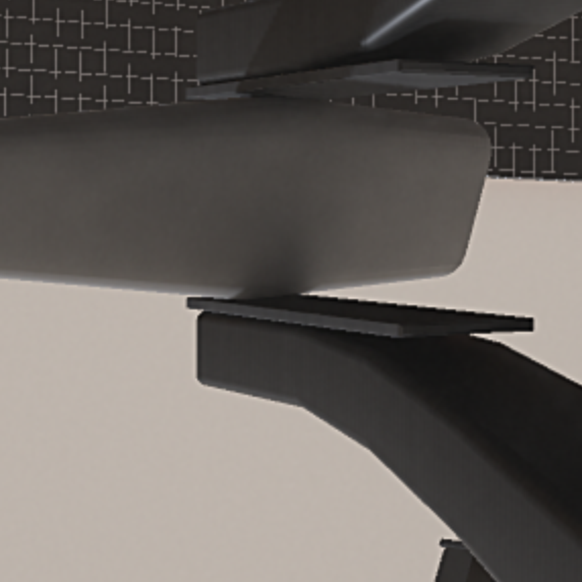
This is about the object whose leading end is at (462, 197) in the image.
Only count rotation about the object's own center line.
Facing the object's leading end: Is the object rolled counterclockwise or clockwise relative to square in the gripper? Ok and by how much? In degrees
15° counterclockwise

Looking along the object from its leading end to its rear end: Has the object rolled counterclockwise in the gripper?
yes

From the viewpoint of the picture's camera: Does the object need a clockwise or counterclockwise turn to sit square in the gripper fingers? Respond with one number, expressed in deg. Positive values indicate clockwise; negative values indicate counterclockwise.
-15
